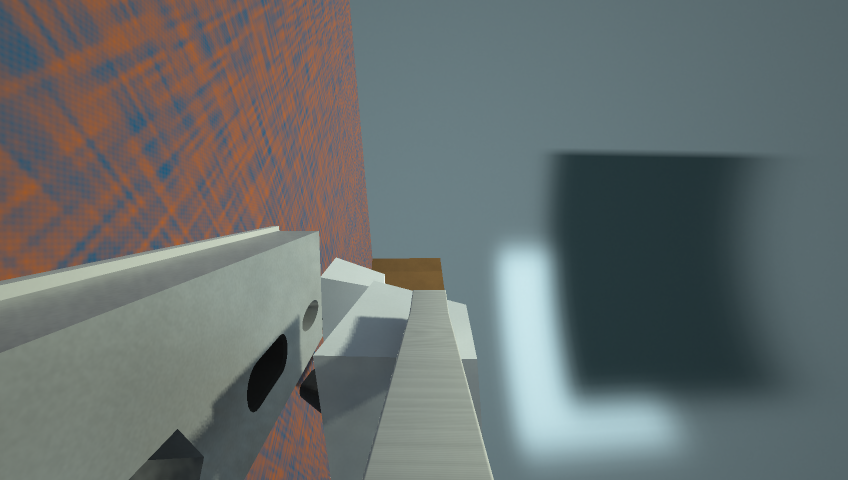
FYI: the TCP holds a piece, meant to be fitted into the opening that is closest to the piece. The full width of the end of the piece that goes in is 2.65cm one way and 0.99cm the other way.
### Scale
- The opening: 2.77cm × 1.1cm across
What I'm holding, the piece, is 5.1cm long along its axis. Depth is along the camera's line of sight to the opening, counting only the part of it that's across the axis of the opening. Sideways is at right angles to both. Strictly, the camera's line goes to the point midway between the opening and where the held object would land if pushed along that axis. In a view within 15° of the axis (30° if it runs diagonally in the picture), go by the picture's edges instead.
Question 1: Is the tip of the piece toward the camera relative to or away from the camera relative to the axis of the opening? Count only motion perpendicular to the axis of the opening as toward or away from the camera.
Away
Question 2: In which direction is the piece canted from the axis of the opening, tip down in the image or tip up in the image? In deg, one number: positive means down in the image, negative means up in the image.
+1
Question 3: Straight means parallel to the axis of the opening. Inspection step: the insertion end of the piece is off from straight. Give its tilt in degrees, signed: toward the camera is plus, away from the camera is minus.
-10°
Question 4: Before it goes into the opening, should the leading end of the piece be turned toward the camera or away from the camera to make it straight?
toward
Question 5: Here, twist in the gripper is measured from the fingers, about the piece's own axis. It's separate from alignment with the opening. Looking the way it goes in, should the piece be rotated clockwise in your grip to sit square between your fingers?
No
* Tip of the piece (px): [307, 383]
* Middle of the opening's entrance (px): [270, 368]
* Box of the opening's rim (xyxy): [248, 337, 286, 407]
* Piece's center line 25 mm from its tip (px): [386, 379]
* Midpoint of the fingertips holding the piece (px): [428, 371]
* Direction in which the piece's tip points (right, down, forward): [-0.99, 0.08, 0.07]
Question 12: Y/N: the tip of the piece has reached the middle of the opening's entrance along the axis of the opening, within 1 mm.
No
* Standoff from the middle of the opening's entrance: 10 mm
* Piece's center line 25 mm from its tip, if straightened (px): [388, 379]
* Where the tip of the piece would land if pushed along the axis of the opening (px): [275, 384]
